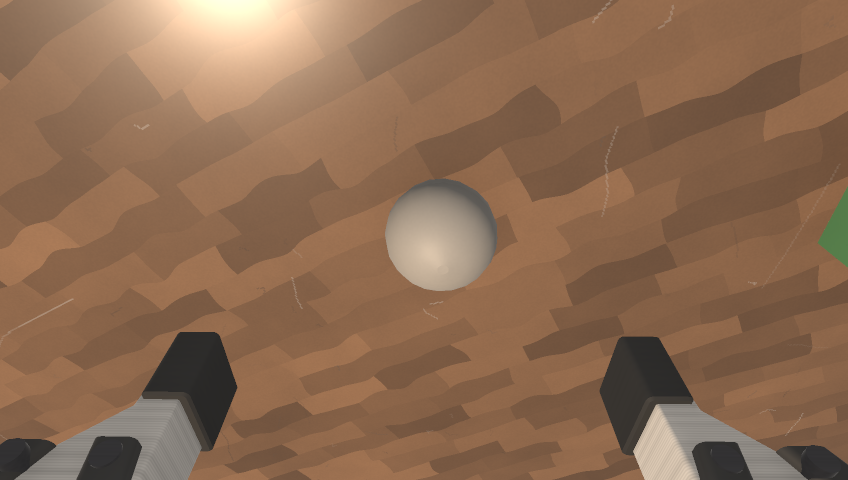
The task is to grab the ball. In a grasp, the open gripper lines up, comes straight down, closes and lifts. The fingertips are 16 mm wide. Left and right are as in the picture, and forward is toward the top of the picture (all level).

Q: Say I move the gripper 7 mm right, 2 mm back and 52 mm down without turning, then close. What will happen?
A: It's held firmly, and lifts cleanly.
